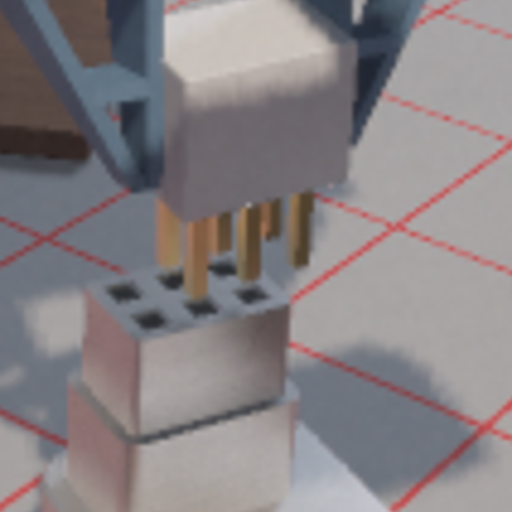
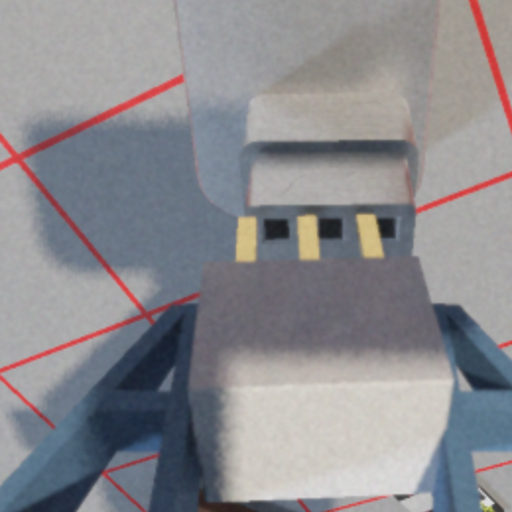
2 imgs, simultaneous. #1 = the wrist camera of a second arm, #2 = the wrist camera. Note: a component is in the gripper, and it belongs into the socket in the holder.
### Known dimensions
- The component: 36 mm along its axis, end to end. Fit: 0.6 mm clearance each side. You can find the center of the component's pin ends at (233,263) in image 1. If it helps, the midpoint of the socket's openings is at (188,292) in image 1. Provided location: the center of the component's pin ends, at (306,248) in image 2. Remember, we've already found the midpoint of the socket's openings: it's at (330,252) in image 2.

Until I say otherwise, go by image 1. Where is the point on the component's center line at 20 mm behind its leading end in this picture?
(238,139)

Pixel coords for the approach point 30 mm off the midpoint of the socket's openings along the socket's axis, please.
(198,103)

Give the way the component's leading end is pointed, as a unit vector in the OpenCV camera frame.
[-0.07, 0.85, 0.52]

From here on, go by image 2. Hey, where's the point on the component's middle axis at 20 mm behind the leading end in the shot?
(313,341)

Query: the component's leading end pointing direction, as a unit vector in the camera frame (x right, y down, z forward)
[-0.05, -0.62, 0.78]

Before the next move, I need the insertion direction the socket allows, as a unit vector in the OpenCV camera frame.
[0.00, -0.65, 0.76]

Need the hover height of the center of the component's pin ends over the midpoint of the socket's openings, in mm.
7.4

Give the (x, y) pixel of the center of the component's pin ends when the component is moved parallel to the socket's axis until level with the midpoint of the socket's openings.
(307,219)

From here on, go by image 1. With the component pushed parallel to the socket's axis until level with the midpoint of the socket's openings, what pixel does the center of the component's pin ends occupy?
(230,308)

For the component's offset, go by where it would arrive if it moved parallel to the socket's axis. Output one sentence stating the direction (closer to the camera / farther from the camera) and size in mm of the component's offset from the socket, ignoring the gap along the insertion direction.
The component is 3.5 mm closer to the camera.

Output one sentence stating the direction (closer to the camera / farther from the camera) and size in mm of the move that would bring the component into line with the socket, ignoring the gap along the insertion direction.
Move it 3.5 mm farther from the camera.

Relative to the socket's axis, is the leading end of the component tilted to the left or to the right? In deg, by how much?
1 deg right

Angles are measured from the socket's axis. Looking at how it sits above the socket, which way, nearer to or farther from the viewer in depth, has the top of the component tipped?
Toward the viewer

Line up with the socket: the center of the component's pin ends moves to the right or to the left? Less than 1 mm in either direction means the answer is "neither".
left

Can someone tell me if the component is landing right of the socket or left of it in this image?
It's landing right of it.

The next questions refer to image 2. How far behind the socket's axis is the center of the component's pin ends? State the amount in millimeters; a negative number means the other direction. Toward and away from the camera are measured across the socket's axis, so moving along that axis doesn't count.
-6.1

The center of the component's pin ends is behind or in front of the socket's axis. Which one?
in front
